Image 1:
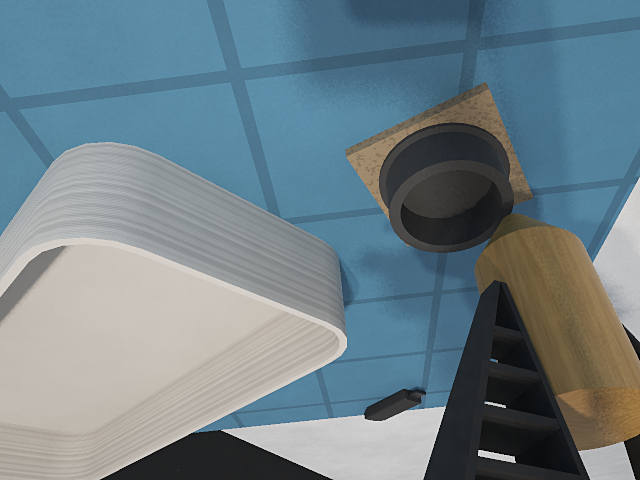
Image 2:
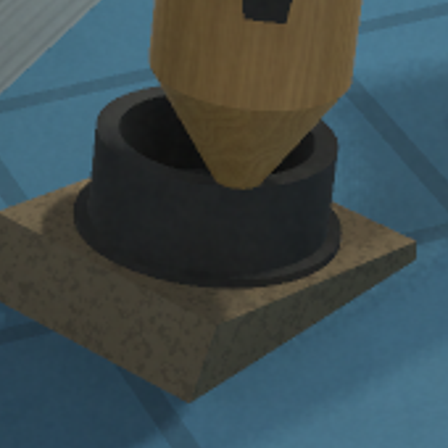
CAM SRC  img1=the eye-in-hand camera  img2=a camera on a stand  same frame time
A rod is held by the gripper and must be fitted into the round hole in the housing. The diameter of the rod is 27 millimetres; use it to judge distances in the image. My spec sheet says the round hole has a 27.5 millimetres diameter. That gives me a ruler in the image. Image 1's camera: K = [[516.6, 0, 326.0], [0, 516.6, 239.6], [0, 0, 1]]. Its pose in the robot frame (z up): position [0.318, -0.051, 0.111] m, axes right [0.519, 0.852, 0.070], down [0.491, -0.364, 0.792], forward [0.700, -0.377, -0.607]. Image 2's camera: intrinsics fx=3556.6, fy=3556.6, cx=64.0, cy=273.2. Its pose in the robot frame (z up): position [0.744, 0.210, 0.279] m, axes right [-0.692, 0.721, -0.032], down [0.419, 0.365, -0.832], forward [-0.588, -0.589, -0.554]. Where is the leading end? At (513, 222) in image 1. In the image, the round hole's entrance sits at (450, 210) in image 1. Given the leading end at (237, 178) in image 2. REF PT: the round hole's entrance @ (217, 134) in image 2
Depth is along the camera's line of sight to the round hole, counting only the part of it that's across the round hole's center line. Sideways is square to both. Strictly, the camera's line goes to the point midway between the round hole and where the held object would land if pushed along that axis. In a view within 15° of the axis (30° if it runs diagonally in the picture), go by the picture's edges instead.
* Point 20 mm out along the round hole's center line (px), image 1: (463, 263)
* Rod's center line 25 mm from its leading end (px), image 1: (538, 291)
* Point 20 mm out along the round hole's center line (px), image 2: (232, 1)
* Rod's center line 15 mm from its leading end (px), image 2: (249, 76)
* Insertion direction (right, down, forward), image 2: [-0.08, 0.89, 0.45]
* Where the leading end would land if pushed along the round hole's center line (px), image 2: (236, 189)
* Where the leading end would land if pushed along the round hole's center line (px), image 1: (511, 217)

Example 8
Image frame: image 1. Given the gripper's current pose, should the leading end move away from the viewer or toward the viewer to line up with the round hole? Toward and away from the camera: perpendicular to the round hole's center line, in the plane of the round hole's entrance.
Toward

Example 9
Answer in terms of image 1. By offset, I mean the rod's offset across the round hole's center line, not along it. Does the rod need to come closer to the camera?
Yes.

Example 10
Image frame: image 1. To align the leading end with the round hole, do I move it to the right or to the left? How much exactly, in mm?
14.9 mm left

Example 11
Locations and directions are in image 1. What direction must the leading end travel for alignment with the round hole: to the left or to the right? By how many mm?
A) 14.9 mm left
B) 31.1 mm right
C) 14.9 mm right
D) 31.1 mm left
A
